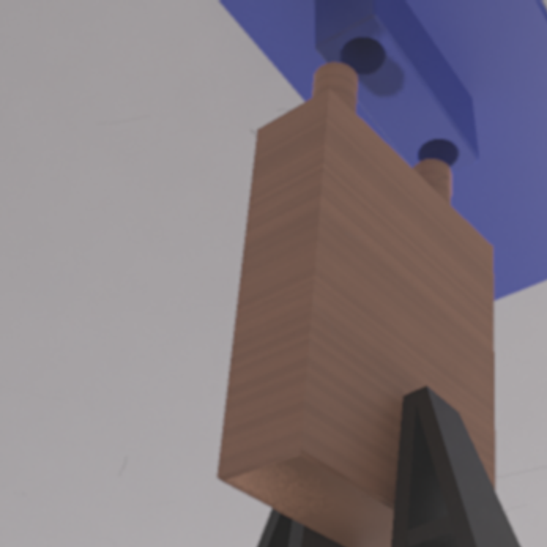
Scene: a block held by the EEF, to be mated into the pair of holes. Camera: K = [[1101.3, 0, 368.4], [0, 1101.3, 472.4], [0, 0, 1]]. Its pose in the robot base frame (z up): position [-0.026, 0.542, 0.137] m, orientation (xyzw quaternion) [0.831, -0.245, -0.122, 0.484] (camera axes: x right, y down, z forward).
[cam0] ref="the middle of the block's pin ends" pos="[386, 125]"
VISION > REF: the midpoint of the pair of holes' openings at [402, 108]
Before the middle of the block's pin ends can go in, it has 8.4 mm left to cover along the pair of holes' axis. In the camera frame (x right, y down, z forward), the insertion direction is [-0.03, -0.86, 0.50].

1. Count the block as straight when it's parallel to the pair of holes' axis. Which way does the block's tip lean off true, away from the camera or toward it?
Toward

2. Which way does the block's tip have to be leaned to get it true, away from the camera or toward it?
Away

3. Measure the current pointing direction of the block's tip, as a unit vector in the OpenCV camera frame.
[0.04, -0.89, 0.45]

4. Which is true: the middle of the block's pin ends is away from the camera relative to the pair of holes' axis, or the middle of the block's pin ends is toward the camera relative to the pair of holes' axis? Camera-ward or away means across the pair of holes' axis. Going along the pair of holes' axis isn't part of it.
toward

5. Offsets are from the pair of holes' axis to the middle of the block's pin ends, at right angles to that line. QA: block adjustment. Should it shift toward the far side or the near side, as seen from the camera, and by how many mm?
Far side, 4.8 mm

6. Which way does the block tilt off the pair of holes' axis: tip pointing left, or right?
right

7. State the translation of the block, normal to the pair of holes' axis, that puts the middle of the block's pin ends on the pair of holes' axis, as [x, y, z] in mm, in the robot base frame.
[-0.1, -5.3, 0.0]

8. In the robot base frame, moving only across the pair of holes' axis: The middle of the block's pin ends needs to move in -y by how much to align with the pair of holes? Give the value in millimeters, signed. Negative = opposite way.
+5.3

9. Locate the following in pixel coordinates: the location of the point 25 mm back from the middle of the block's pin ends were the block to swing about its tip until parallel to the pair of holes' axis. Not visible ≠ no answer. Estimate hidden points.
[394, 271]

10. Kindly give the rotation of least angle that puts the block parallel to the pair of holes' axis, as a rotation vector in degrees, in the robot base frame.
[-1, 6, 0]

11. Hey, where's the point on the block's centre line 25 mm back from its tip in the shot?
[378, 279]

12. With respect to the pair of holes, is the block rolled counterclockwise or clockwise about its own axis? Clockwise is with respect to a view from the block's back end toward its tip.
counterclockwise

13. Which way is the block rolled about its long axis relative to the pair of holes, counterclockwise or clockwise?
counterclockwise

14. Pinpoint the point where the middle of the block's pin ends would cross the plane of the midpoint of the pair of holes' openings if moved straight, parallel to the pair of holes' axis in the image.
[383, 82]
